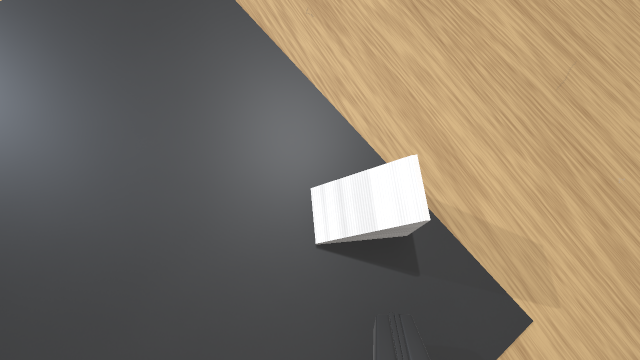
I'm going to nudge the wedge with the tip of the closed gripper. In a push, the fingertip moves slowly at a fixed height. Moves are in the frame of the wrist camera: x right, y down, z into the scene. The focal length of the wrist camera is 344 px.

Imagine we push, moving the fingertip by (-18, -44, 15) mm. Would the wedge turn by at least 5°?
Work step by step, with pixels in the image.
The push goes from (391, 320) to (341, 200).
In the image, it goes mostly up.
The center of mass is at (374, 204).
The push's line passes left of the center of mass.
Pushing up, left of the center of mass, turns it clockwise.
Answer: Yes

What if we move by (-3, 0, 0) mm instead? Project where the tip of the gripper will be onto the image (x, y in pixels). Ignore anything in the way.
(385, 320)
